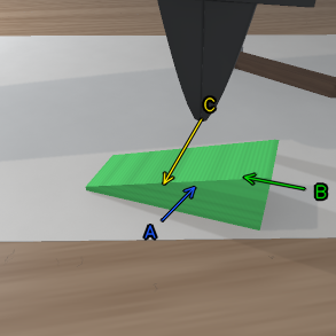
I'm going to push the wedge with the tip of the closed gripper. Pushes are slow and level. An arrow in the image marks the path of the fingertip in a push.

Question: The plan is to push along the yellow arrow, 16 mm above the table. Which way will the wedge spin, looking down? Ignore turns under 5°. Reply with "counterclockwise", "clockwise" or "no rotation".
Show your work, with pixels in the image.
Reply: The push goes from [201, 119] to [164, 183].
In the image, it goes mostly down.
The center of mass is at [201, 179]. Projected to the push's height, it's at [201, 174].
The push's line passes left of the center of mass.
Pushing down, left of the center of mass, turns it counterclockwise.
Answer: counterclockwise
